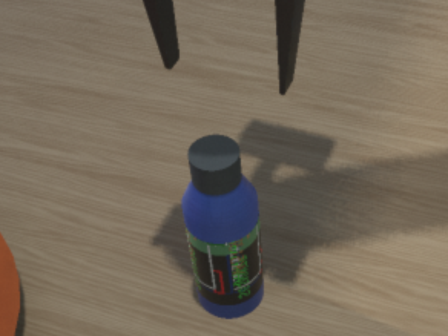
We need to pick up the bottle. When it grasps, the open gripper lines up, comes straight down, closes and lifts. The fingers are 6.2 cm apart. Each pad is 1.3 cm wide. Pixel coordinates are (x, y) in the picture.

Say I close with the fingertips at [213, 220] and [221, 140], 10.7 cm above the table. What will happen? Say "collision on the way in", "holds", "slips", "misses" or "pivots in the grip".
holds
